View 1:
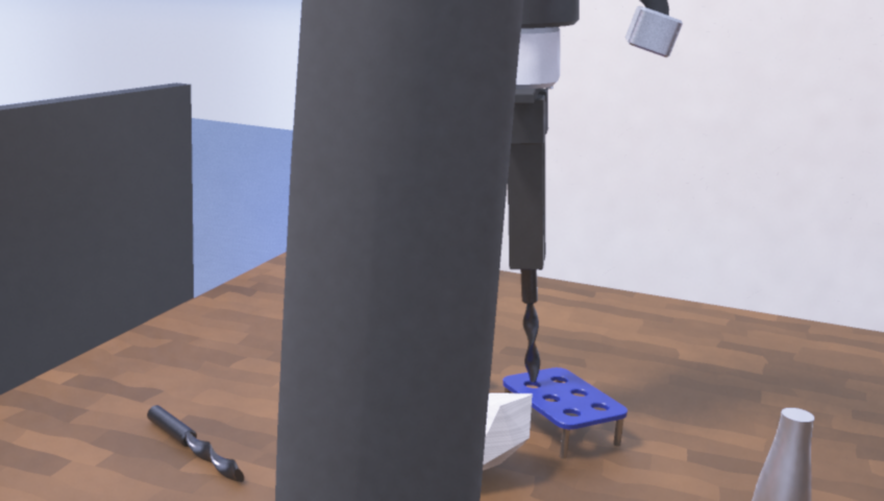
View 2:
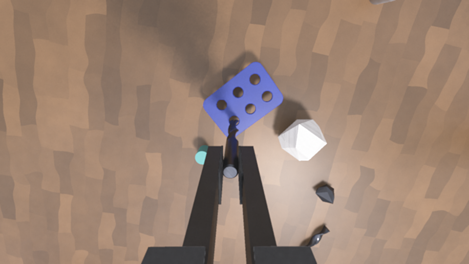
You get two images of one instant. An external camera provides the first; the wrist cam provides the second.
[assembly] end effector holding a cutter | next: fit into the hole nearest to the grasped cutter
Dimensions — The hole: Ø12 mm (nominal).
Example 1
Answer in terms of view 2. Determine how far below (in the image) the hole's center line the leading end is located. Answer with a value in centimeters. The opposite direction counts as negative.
-0.01
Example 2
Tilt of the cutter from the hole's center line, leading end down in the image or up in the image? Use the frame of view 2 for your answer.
Up
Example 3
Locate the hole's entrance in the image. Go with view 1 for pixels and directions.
(532, 384)
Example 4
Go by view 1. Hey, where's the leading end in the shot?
(533, 379)
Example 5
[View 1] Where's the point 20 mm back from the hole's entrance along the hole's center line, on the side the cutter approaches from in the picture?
(535, 357)
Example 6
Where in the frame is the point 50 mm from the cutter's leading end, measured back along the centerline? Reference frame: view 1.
(530, 311)
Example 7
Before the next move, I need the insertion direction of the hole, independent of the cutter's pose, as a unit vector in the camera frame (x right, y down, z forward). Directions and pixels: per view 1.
[-0.06, 0.96, 0.27]
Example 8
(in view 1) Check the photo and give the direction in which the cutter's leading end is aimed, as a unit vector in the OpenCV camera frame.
[0.06, 0.97, 0.24]
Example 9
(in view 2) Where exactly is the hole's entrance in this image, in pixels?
(234, 120)
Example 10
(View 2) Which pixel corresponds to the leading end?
(234, 121)
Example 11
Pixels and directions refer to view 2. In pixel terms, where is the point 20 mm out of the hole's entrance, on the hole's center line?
(233, 124)
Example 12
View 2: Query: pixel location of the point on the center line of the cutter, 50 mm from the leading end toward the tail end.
(232, 139)
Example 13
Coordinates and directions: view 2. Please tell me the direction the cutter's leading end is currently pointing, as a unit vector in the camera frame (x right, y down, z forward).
[0.02, -0.38, 0.92]
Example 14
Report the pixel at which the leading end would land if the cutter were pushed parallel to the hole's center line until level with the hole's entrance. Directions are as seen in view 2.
(234, 120)
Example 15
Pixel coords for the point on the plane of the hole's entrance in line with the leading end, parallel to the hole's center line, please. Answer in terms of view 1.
(532, 384)
